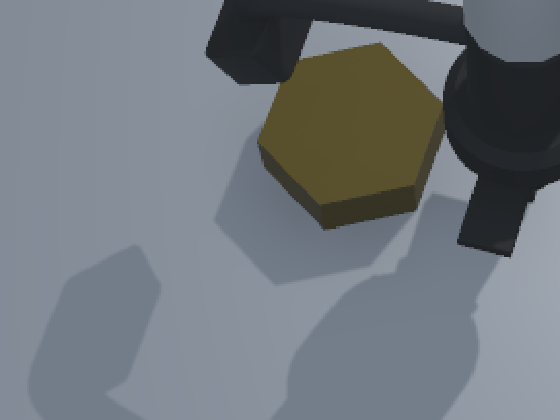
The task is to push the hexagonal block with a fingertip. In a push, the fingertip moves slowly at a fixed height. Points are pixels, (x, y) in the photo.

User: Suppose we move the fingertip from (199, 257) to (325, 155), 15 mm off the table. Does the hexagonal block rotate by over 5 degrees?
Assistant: No
